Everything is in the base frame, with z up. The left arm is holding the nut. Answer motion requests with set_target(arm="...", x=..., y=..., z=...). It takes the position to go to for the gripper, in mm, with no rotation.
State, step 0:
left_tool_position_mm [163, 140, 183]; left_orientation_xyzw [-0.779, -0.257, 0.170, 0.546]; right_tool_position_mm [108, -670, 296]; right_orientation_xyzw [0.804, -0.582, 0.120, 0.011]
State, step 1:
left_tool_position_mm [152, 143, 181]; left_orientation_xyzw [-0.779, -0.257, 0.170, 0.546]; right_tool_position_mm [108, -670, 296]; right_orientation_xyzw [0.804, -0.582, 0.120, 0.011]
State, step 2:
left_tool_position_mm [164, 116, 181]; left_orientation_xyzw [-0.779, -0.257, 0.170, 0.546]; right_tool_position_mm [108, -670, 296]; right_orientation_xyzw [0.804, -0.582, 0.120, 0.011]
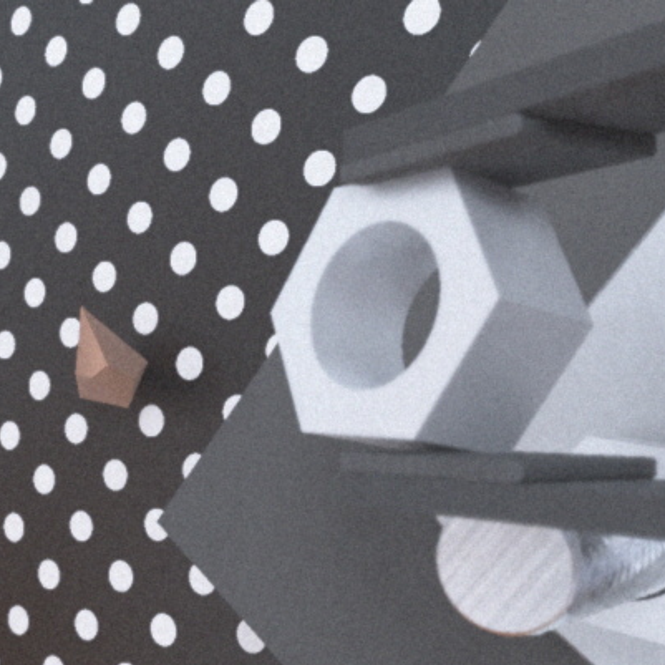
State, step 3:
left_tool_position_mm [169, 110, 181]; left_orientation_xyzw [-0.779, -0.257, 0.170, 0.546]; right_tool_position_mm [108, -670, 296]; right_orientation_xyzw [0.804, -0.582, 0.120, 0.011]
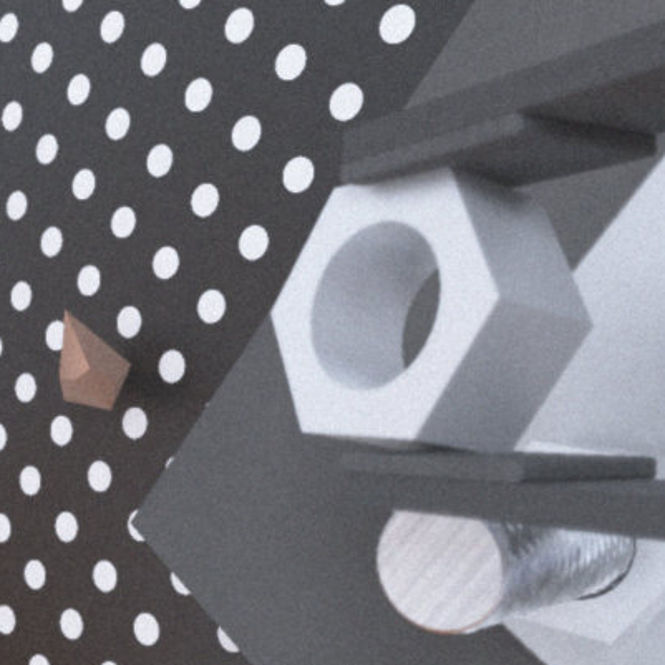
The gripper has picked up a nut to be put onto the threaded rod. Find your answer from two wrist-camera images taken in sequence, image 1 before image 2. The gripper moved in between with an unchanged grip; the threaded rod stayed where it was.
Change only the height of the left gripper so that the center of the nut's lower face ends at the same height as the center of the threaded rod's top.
set_target(arm="left", x=169, y=110, z=173)
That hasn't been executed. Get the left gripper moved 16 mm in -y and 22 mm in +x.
set_target(arm="left", x=191, y=94, z=181)
